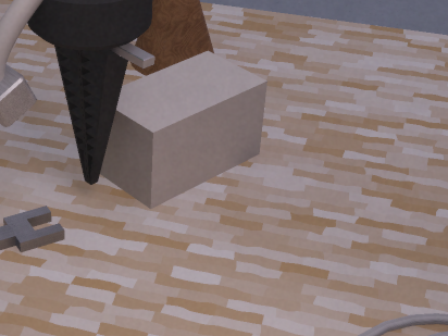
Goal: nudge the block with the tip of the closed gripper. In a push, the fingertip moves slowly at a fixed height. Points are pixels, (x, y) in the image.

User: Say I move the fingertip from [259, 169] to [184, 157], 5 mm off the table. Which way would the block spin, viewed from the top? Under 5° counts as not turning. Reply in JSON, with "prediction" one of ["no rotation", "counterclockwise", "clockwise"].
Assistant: {"prediction": "counterclockwise"}
